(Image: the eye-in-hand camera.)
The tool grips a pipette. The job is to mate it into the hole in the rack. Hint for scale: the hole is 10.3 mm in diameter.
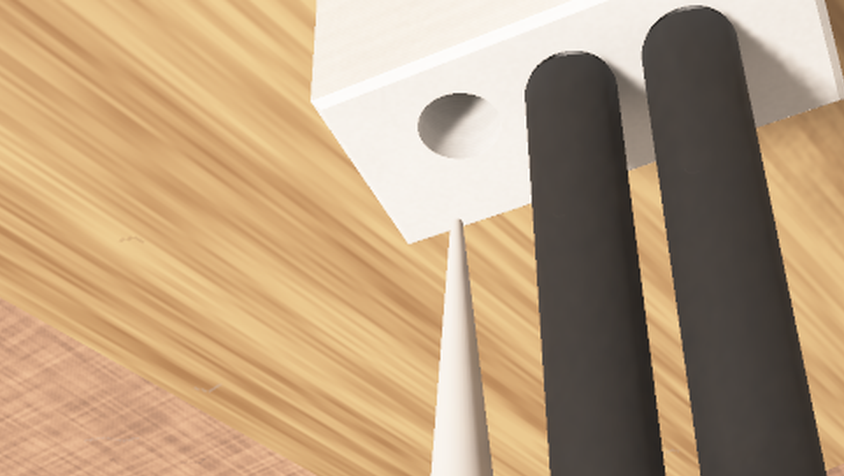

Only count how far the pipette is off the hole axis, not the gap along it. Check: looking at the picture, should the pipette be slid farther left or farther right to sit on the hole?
Farther right
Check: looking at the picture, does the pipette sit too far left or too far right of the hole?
Too far left
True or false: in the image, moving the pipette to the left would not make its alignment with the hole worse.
False
